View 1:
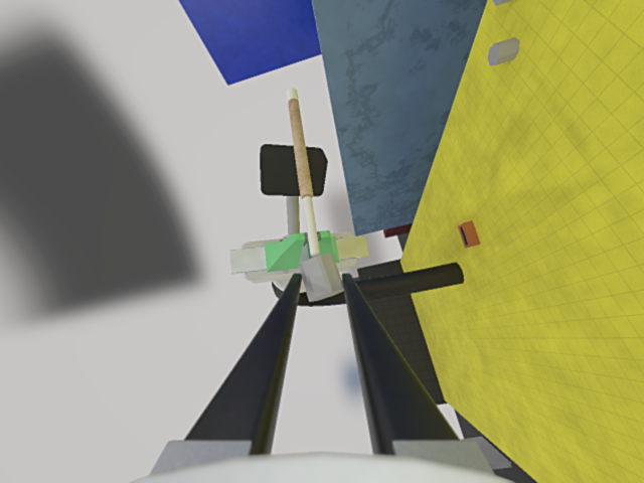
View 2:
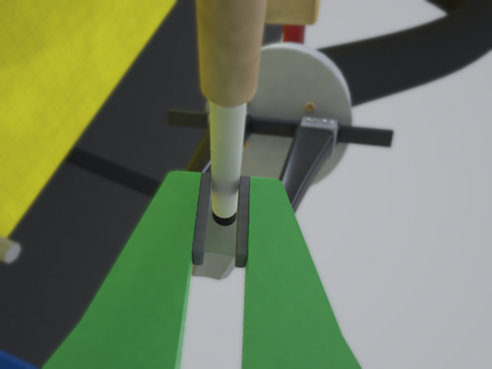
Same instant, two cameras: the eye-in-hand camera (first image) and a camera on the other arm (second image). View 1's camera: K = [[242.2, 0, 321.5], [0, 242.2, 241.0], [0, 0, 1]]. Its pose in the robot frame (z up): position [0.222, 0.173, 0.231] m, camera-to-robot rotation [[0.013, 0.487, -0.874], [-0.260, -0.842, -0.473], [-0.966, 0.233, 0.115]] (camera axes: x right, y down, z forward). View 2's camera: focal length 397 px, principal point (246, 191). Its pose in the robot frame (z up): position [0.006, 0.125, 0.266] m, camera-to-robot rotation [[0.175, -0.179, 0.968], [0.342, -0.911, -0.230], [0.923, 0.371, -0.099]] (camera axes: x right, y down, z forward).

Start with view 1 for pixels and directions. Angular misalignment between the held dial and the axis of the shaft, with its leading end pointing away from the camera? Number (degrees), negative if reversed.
-1
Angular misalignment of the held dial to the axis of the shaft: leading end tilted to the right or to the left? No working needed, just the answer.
left
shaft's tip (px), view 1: (315, 255)
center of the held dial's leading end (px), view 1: (316, 260)
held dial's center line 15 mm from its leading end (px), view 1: (324, 284)
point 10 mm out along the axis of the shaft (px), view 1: (317, 271)
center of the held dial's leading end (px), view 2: (224, 214)
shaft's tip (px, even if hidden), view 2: (224, 209)
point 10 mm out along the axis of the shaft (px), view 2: (223, 226)
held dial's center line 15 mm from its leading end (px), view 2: (214, 236)
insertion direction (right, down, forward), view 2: [0.06, -0.49, -0.87]
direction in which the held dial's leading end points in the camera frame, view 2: [0.23, -0.45, -0.86]
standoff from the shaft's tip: 3.1 mm
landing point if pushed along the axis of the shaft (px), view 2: (224, 208)
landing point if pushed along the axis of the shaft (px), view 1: (315, 255)
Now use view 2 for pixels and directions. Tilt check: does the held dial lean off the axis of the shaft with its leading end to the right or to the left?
right
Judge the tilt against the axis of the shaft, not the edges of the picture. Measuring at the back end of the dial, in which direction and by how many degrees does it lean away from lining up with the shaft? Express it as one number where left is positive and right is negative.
+10°
